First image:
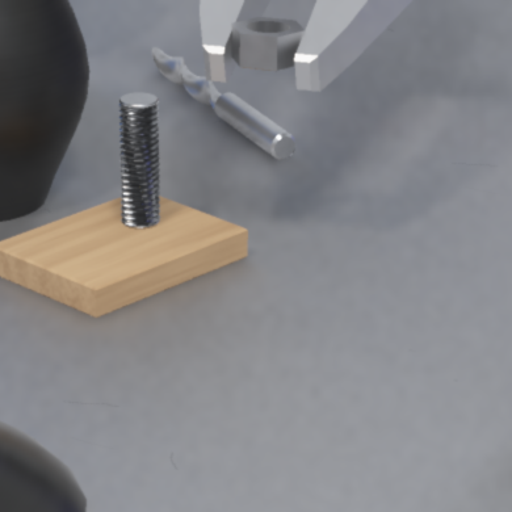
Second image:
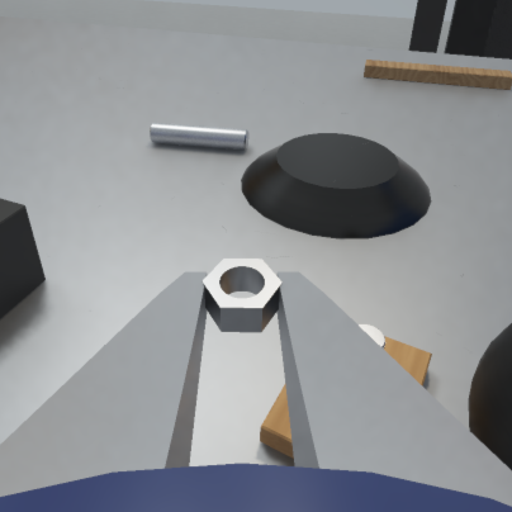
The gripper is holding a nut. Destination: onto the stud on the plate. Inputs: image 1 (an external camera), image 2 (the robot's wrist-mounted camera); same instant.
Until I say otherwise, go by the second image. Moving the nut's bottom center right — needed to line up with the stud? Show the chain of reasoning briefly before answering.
Bottom at (242, 307), stud at (366, 337)
Gap along the axis ≈ 12.3 mm
Pushed straight on, it lands at (242, 342)
Its miss has a component of 123.4 px left
Scale that way ≈ 3.94 px/mm
Offset = 123.4 / 3.94 = 31.3 mm
Answer: Yes
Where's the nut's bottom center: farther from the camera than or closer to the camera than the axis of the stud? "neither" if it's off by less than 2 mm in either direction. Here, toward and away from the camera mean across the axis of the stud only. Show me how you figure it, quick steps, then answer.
The second image: bottom at (242, 307), stud at (366, 337)
The first image: bottom at (267, 61), stud at (138, 98)
Let g be the gap along the axis, d the offset away from the second image's camera, and s the offset to the right in the second image
s ≈ -31.3 mm
In the second image it looks -0.3 mm out along the axis: 0.7 g + 0.7 d + 0.12 s = -0.3
In the first image it looks 8.7 mm out along the axis: 0.94 g - 0.3 d + 0.16 s = 8.7
Solving: g = 12.2 mm, d = -7.3 mm
Answer: Closer
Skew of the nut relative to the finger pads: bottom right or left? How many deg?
0 degrees
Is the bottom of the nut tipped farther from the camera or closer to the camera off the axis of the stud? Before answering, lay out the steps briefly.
If it were straight, the nut would be seen about 46° from end-on
It's seen about 43° from end-on
Its top leans 46 - 43 = 3° closer to the camera, so its bottom points farther from the camera
Answer: Farther
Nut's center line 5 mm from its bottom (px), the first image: (267, 40)
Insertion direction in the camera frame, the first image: [0.00, 0.90, 0.43]
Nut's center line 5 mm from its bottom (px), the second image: (242, 292)
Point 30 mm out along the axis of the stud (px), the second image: (384, 244)
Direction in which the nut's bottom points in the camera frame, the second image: [0.00, 0.81, 0.59]
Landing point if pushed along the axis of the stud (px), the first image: (267, 108)
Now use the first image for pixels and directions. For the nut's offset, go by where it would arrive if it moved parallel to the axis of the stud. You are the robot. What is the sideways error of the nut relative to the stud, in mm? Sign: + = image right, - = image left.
+31.4 mm
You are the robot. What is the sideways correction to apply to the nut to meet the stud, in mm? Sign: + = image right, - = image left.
-31.4 mm
